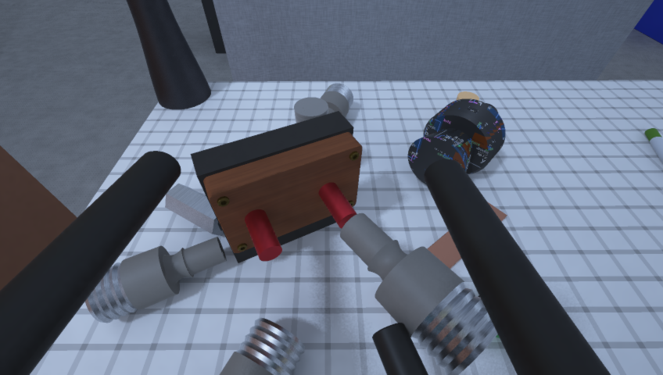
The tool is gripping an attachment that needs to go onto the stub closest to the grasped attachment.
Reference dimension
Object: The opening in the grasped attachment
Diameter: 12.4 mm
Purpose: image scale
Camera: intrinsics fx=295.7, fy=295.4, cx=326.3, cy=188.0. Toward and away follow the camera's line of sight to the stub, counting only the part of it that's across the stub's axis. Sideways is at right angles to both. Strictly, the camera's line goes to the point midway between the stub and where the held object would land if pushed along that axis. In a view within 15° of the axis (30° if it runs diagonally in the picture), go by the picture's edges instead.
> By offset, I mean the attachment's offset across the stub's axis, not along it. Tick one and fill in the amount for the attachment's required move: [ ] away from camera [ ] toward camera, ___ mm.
Away from camera, 3.2 mm

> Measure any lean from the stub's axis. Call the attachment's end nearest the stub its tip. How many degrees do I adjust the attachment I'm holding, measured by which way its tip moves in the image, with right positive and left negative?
11°

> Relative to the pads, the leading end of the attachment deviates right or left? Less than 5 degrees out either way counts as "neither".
Left
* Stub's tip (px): (348, 221)
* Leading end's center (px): (352, 225)
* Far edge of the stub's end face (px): (351, 225)
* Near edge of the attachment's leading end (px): (348, 219)
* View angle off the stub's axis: 61 degrees
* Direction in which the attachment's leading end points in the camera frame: [-0.61, -0.58, 0.54]
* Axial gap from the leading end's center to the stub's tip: 5.3 mm
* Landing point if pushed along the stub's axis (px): (347, 218)
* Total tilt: 11 degrees
